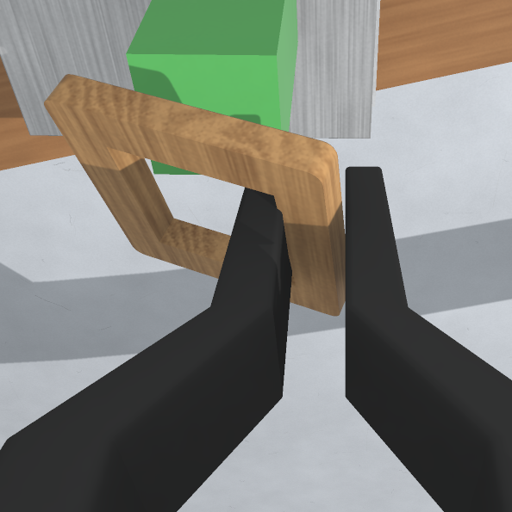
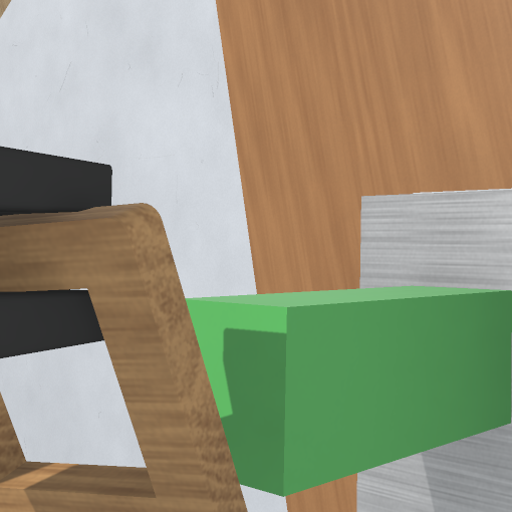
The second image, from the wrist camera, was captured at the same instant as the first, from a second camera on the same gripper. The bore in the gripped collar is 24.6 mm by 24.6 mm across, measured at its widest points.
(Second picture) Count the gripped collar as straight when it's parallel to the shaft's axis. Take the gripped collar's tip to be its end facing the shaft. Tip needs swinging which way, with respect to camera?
Toward the camera.

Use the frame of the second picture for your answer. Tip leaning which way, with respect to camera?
Away from the camera.

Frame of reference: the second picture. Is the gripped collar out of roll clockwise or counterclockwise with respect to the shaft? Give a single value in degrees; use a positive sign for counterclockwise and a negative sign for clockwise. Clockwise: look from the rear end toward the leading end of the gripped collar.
1

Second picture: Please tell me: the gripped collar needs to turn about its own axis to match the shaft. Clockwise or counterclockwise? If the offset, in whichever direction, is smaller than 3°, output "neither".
neither

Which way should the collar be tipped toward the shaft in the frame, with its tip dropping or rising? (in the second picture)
dropping

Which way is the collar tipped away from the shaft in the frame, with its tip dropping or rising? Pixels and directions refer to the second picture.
rising

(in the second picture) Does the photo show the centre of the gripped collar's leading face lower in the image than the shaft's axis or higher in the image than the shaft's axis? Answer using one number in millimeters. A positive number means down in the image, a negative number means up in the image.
-5.0
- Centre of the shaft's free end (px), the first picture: (210, 119)
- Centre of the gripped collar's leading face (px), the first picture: (224, 195)
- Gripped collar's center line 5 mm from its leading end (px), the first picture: (209, 221)
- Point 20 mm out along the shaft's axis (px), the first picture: (192, 192)
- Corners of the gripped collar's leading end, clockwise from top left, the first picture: (60, 69), (337, 143), (351, 292), (149, 228)
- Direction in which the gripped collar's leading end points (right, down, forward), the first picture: [0.36, -0.82, 0.45]
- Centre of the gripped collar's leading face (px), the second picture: (71, 373)
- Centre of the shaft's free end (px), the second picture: (226, 390)
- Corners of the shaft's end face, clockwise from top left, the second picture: (177, 298), (287, 307), (283, 496), (173, 465)
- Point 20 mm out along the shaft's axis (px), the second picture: (79, 415)
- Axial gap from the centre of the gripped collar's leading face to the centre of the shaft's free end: 21.0 mm
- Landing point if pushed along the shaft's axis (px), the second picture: (225, 353)
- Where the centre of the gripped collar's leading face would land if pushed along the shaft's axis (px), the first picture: (239, 117)
